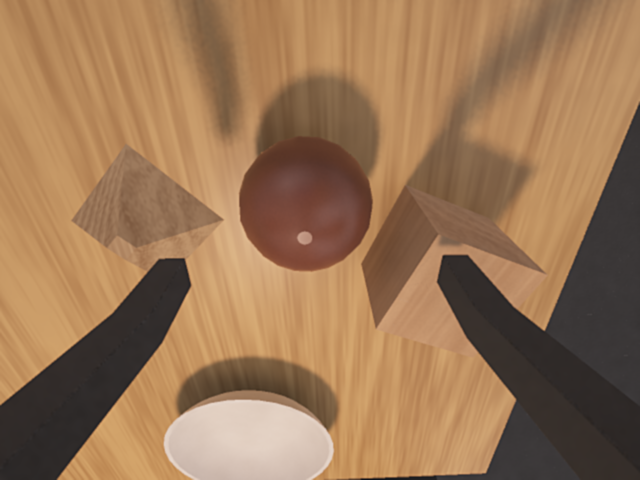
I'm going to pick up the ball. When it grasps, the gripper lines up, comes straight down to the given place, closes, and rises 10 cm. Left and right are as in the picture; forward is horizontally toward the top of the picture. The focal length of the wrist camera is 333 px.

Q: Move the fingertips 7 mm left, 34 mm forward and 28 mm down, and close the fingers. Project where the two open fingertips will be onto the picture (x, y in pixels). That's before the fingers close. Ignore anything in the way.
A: (177, 154) and (413, 152)

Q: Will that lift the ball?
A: No

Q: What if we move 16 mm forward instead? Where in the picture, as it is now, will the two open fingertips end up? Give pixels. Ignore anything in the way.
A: (178, 232) and (447, 229)

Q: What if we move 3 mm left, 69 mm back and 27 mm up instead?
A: (194, 461) and (423, 456)

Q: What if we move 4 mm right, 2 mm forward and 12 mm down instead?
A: (208, 248) and (440, 245)

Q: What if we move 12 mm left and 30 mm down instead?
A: (183, 232) and (389, 229)

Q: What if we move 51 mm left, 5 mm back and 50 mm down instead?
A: (117, 222) and (299, 220)

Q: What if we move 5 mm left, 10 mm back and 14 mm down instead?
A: (192, 274) and (411, 271)

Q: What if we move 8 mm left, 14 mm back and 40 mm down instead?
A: (204, 246) and (389, 244)

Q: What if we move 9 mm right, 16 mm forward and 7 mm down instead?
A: (211, 221) and (466, 218)
